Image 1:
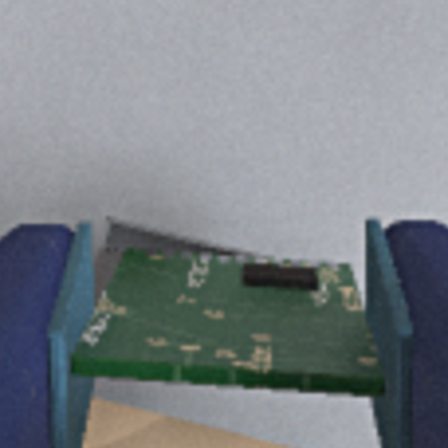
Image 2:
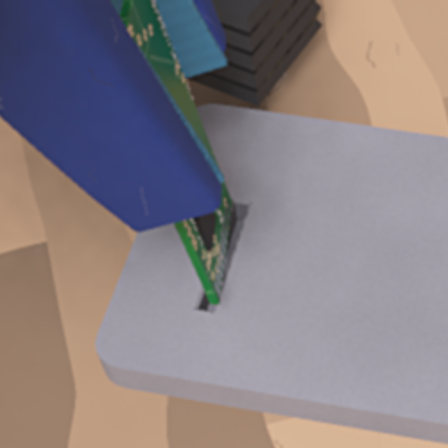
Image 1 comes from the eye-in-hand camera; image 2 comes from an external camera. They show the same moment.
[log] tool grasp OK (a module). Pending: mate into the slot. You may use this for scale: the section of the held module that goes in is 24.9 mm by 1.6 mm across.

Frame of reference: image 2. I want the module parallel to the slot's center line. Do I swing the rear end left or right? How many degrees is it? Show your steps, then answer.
Tip at (222, 252)
50 mm back along its center line: (131, 36)
If it were straight, that would be at (180, 40)
The difference has a component of 47.8 px left
At about 6.79 px/mm, that's 47.8 / 6.79 = 7.0 mm
Its rear end leans asin(7.0 / 50) = 8° that way, so its tip points right
Answer: 8° right

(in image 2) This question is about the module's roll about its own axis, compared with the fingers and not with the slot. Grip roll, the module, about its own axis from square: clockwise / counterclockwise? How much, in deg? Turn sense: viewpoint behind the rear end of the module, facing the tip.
4° clockwise

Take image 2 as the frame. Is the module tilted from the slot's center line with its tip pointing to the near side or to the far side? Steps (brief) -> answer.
Tip at (222, 252)
50 mm back along its center line: (131, 36)
If it were straight, that would be at (180, 40)
The difference has a component of 15.0 px to the far side
At about 4.6 px/mm, that's 15.0 / 4.6 = 3.3 mm
Its rear end leans asin(3.3 / 50) = 4° that way, so its tip points to the near side
Answer: near side

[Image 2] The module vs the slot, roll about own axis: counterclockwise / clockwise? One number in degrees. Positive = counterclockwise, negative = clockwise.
10

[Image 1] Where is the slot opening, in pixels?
(218, 263)

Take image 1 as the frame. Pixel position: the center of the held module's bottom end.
(237, 262)

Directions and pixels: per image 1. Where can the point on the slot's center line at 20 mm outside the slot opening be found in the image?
(221, 266)

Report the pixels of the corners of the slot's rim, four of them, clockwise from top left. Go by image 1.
(109, 222), (335, 278), (328, 304), (103, 247)

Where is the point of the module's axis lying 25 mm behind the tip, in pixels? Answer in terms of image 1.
(233, 306)

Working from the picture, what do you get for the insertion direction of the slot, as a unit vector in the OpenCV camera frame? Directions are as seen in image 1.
[0.00, 0.11, 0.99]

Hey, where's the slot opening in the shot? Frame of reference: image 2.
(223, 253)

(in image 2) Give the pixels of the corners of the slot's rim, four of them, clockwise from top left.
(234, 200), (248, 203), (213, 310), (197, 307)

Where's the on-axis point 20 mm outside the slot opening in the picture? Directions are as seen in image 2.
(210, 182)

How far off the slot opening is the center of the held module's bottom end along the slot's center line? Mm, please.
2.9 mm

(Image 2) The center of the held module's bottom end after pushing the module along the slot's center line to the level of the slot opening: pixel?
(224, 262)

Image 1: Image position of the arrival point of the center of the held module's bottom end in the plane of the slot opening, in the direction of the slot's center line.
(237, 262)
